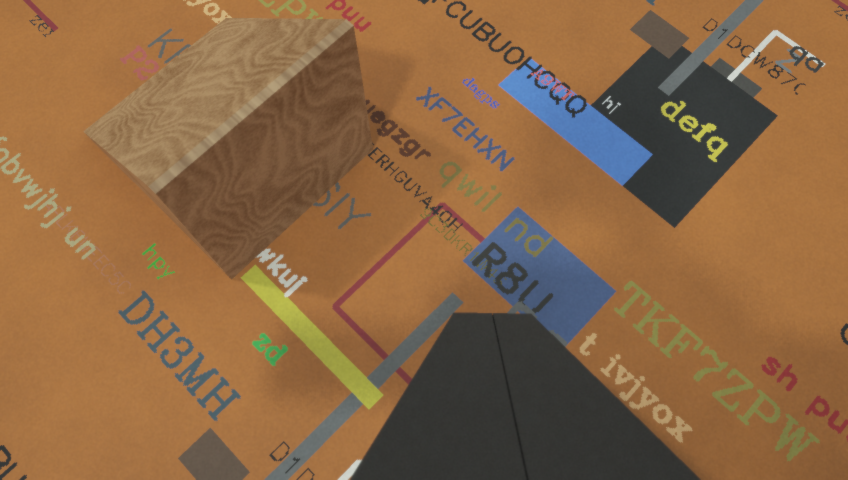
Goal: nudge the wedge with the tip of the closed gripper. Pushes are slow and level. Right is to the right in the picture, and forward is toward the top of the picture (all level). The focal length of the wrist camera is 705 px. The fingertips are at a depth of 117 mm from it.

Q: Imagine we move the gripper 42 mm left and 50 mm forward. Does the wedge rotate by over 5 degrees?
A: Yes

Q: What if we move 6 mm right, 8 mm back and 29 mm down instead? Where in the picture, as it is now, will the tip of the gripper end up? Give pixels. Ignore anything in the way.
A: [508, 395]

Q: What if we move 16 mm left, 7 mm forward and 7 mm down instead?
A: [395, 295]

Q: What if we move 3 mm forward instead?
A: [490, 309]

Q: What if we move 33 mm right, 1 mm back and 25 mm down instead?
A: [644, 357]

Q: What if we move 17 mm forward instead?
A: [487, 227]

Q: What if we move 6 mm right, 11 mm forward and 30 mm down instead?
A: [508, 308]
